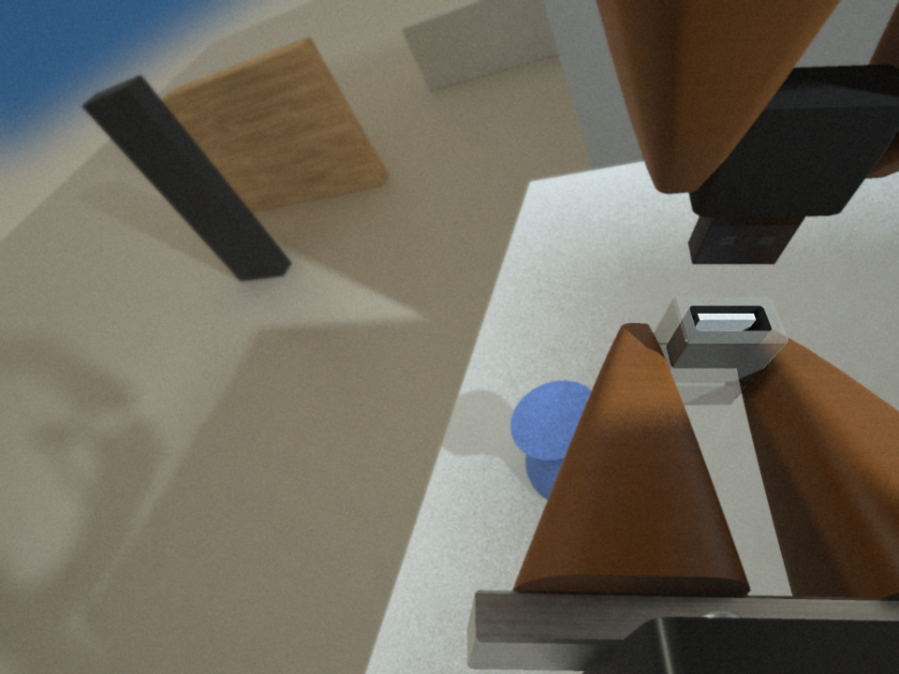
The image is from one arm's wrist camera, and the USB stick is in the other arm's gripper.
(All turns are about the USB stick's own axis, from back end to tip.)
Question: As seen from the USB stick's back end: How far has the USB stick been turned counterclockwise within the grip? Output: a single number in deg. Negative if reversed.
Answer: -9.6
